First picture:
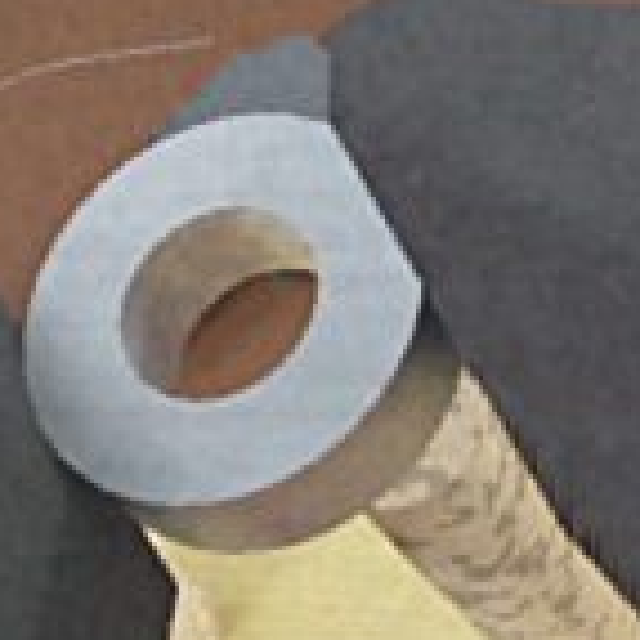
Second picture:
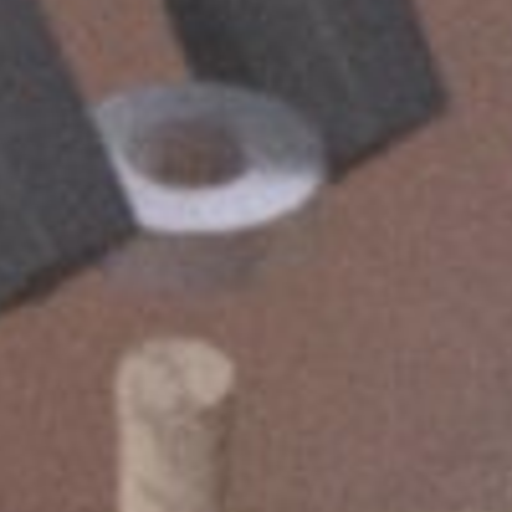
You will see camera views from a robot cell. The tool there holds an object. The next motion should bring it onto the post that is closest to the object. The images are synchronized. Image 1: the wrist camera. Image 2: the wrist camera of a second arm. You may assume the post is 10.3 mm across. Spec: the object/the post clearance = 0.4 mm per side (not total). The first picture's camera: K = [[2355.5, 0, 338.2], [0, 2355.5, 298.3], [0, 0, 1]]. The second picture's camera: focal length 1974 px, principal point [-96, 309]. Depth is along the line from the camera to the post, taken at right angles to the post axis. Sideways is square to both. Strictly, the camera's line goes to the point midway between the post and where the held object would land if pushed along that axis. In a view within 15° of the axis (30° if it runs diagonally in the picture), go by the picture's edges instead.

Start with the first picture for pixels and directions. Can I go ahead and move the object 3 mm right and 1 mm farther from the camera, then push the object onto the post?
Yes. It's already straight, so go ahead.
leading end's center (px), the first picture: [271, 360]
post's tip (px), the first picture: [397, 425]
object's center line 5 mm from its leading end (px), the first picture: [233, 319]
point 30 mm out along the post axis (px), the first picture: [192, 190]
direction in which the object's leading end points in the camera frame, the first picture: [0.37, 0.45, 0.82]
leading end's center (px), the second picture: [189, 220]
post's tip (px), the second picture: [175, 374]
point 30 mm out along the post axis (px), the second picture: [173, 88]
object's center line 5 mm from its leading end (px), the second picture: [190, 172]
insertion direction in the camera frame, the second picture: [0.09, 0.79, 0.60]
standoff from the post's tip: 15 mm
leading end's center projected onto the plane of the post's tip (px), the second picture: [189, 356]
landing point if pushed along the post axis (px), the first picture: [368, 464]
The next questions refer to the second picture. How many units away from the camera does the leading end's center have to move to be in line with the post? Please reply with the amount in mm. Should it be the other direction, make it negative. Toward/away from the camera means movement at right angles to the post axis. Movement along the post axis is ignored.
-3
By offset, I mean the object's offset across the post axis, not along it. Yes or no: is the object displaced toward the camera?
No
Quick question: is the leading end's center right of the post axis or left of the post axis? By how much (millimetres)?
1 mm right
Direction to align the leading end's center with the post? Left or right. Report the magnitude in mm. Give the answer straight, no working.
1 mm left
